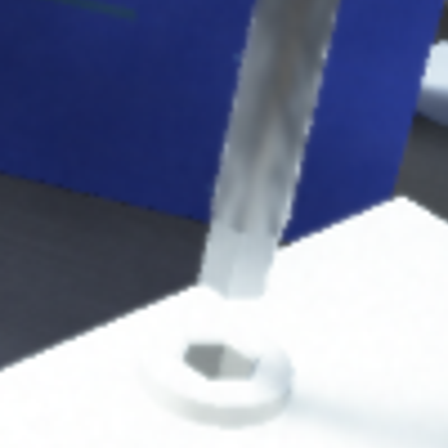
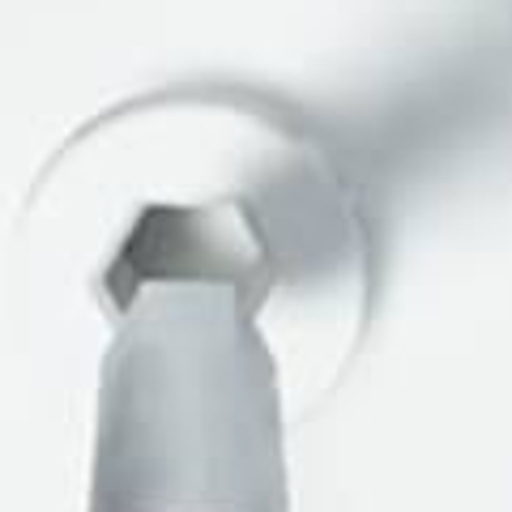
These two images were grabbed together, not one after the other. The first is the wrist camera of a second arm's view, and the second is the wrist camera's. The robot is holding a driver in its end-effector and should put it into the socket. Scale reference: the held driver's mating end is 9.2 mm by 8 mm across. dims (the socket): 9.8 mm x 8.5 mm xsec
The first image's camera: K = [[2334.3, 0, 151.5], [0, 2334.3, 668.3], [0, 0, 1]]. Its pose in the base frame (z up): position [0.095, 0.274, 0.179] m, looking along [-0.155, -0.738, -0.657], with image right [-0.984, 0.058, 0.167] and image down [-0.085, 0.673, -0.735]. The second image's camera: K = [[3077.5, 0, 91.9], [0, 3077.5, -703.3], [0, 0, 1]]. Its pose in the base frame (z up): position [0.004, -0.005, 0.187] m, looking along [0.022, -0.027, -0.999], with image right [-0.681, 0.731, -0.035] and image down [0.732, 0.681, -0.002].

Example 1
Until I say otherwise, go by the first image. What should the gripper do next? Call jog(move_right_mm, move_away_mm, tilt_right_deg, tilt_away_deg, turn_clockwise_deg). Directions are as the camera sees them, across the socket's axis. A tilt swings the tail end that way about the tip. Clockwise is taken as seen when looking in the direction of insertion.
jog(0.1, 0.2, 0, 0, 0)

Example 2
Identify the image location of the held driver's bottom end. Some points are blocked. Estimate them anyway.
(233,284)

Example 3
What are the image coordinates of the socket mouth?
(218,356)

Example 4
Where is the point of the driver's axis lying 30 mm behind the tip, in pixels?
(283,63)

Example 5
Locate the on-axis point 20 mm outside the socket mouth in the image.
(249,219)

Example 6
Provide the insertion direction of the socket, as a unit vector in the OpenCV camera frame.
[-0.17, 0.74, 0.66]

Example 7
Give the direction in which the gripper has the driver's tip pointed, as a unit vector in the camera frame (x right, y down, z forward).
[-0.17, 0.73, 0.66]

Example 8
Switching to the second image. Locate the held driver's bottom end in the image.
(188,356)

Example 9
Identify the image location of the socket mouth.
(189,285)

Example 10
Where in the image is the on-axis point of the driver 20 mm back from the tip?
(188,508)

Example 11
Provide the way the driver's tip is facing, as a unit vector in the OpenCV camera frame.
[0.03, 0.00, 1.00]

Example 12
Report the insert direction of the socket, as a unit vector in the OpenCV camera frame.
[0.04, 0.00, 1.00]

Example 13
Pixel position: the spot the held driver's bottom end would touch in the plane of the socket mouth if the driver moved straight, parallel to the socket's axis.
(189,289)

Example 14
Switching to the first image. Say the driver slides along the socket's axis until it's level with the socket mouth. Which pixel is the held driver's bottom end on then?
(217,357)

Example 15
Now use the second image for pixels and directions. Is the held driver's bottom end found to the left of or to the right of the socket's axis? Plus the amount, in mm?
0.0 mm
